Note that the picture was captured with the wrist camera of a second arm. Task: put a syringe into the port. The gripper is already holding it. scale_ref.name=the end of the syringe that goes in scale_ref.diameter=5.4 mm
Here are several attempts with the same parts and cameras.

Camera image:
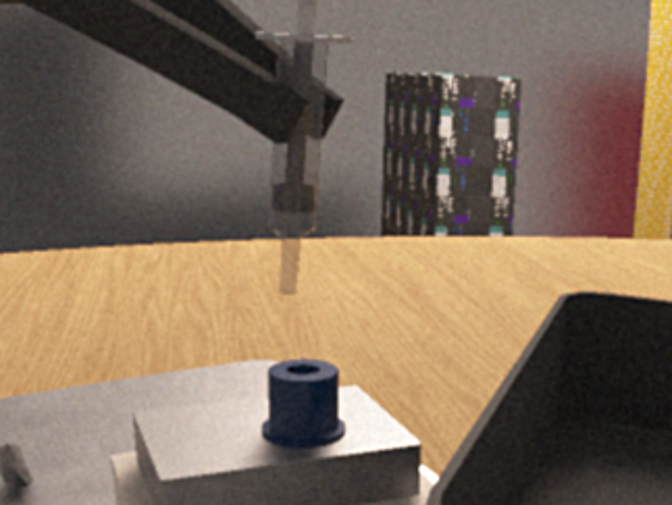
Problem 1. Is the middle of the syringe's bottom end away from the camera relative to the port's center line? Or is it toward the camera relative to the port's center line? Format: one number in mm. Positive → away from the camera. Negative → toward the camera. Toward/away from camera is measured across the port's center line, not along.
7.6
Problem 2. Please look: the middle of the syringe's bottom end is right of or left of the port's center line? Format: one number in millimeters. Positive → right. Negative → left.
-3.9
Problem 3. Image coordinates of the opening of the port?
[303, 369]
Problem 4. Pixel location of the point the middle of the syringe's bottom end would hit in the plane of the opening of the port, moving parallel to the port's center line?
[288, 360]

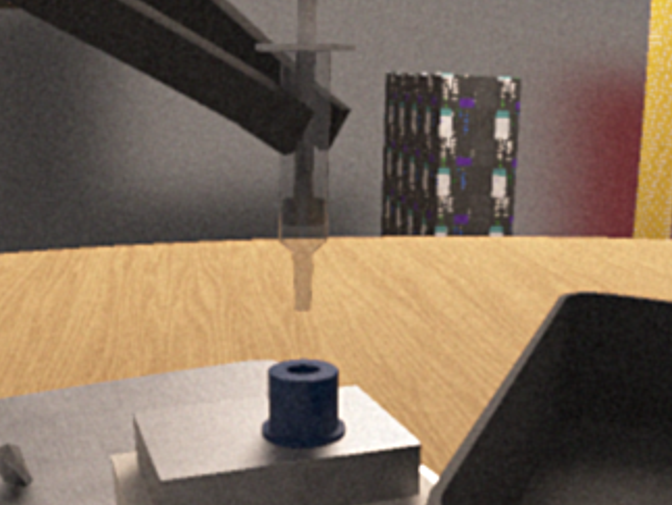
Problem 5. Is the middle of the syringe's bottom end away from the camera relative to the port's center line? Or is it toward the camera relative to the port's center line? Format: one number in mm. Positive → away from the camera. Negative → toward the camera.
0.0
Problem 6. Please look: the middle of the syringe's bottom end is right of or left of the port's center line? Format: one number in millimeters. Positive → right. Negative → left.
0.0
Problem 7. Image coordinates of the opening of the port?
[303, 369]
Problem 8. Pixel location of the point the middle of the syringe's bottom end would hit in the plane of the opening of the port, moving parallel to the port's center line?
[303, 369]

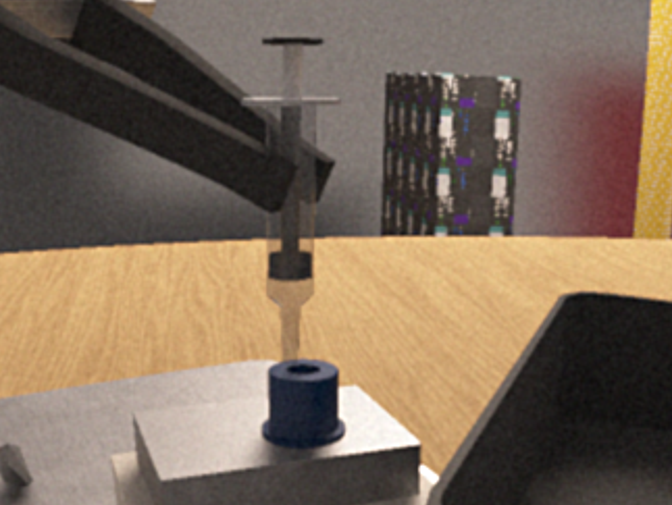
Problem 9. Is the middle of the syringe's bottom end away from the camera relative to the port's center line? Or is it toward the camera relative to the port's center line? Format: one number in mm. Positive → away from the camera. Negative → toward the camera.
-2.1
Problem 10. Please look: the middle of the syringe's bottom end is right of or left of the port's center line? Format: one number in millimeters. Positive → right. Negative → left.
-3.3
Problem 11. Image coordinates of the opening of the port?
[303, 369]
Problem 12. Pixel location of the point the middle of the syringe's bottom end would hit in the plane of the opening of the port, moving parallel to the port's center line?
[290, 372]

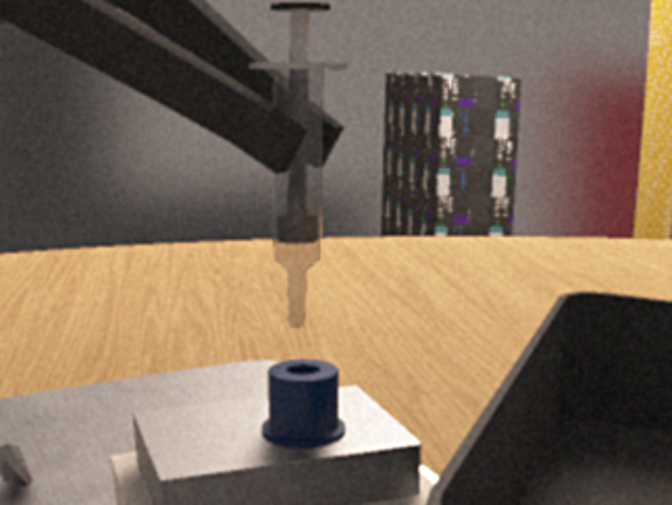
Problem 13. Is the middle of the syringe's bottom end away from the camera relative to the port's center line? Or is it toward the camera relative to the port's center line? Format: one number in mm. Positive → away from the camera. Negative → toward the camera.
1.0
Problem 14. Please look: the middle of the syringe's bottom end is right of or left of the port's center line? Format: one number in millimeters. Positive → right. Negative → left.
-1.6
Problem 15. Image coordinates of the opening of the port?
[303, 369]
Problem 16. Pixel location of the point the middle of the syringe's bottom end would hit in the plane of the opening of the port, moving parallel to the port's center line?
[297, 368]

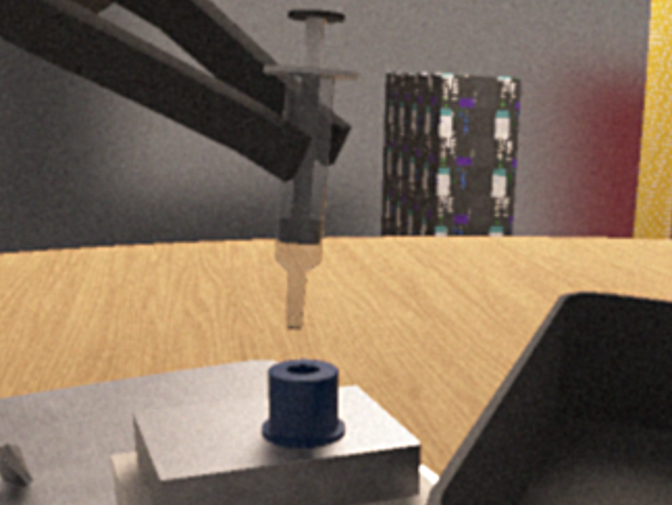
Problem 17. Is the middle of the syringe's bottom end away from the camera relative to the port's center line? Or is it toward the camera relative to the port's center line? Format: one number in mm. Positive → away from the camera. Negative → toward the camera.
3.5
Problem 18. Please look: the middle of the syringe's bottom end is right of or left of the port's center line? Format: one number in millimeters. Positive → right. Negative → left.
-2.4
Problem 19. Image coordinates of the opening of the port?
[303, 369]
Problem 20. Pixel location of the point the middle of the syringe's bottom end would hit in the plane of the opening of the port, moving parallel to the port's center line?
[294, 365]

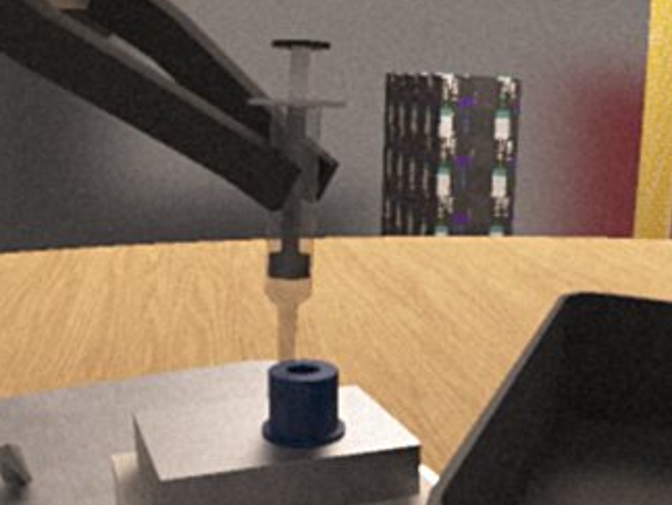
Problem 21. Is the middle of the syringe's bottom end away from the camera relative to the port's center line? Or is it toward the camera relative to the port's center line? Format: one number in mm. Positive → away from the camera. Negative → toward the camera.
-0.9
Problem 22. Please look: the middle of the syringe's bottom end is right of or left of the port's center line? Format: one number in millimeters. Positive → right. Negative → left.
-4.6
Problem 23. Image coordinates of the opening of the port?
[303, 369]
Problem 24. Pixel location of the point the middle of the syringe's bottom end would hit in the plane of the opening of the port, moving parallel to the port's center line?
[285, 370]

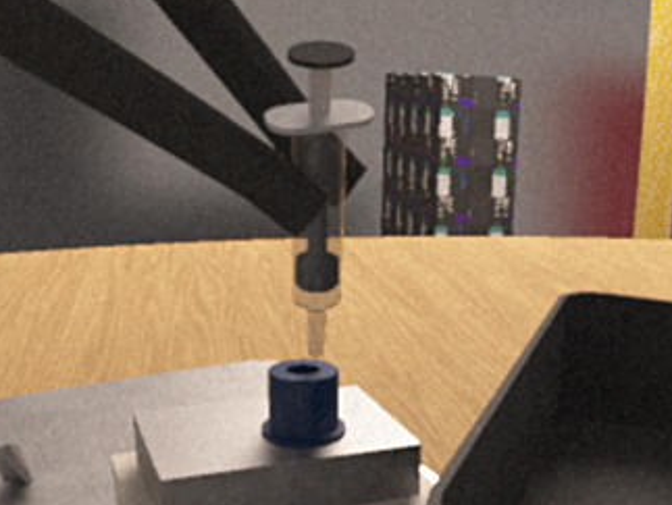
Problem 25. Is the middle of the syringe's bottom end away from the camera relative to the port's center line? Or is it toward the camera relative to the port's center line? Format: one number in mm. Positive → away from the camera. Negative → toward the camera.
0.3
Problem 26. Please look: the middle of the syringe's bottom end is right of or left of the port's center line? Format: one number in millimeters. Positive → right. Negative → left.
3.5
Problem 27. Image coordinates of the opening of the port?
[303, 369]
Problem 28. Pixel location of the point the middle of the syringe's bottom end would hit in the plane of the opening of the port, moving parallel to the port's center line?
[316, 369]

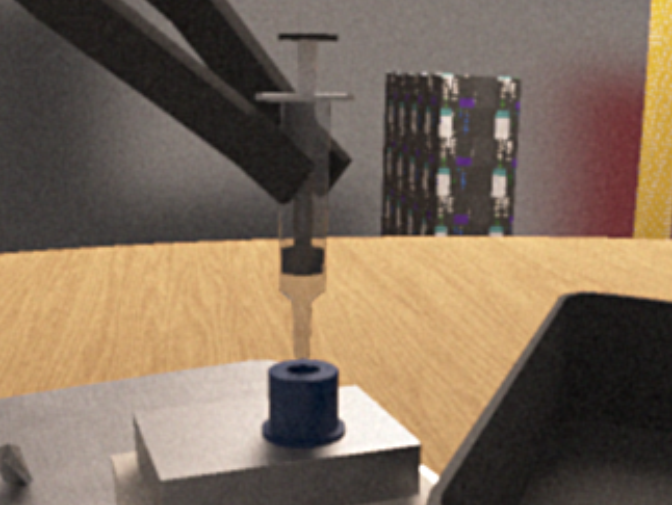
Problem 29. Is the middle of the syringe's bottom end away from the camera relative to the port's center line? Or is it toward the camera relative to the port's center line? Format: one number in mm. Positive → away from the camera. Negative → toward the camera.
-1.4
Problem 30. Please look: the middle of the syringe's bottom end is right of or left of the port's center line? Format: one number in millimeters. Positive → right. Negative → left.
-0.4
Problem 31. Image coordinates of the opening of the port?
[303, 369]
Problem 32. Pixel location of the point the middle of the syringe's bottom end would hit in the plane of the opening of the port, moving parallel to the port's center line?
[301, 371]
